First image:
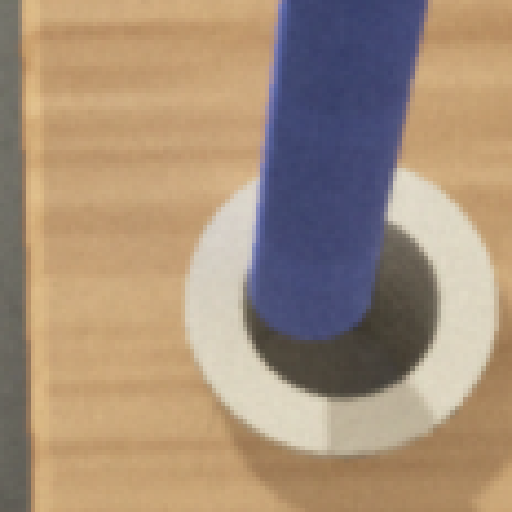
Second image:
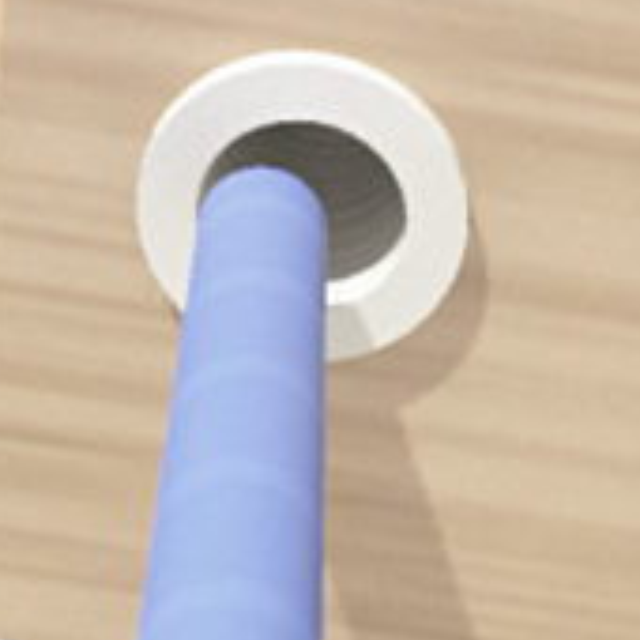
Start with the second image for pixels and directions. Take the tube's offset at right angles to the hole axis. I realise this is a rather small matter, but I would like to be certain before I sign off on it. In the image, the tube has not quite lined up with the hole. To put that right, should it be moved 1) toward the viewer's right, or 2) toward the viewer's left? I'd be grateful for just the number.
1
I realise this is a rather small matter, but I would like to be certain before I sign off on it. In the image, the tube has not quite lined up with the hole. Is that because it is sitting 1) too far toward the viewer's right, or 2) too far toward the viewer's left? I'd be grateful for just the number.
2
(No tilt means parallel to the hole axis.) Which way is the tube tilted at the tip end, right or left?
Left
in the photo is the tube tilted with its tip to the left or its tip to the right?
left
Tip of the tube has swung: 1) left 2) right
1
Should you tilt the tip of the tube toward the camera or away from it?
toward
